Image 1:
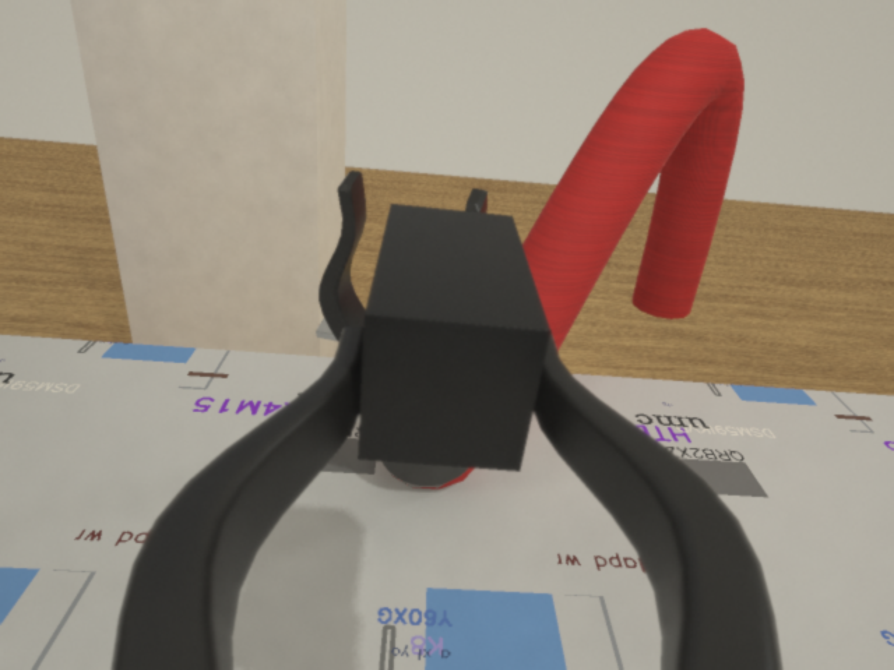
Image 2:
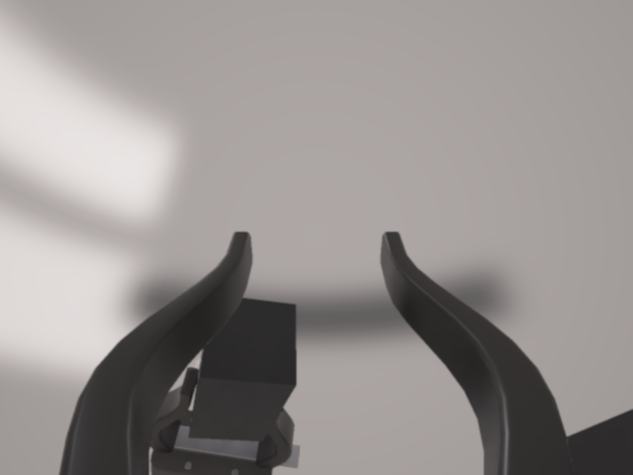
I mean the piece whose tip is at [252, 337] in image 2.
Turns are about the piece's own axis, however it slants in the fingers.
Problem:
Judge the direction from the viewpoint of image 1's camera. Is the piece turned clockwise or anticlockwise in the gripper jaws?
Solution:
Clockwise

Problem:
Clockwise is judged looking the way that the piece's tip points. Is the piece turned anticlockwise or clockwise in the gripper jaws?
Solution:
Clockwise

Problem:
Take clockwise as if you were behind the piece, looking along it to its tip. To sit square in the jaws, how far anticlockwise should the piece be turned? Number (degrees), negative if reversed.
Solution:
+6

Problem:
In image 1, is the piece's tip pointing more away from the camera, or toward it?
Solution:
Away

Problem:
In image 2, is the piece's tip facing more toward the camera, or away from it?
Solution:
Toward

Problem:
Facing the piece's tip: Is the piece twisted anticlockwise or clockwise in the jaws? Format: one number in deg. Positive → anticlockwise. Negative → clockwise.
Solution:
+6
